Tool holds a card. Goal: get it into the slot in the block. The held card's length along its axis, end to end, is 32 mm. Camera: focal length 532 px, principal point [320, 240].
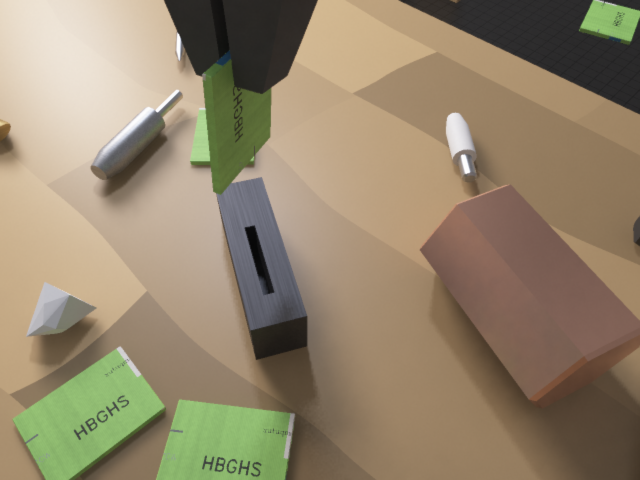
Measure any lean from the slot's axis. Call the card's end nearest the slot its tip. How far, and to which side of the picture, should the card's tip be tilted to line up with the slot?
4° to the right
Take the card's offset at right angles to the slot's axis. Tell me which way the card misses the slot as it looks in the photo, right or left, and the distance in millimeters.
Left, 0.7 millimeters
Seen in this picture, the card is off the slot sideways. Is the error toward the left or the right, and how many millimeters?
Toward the left, 0.7 mm
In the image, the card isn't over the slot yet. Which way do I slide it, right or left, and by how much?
Right, 0.7 mm
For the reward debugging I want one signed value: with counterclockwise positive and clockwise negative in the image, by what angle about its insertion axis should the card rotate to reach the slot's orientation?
42°
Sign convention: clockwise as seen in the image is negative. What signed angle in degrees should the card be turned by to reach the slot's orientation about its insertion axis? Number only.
42
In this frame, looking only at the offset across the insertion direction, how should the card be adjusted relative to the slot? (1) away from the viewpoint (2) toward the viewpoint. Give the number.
2
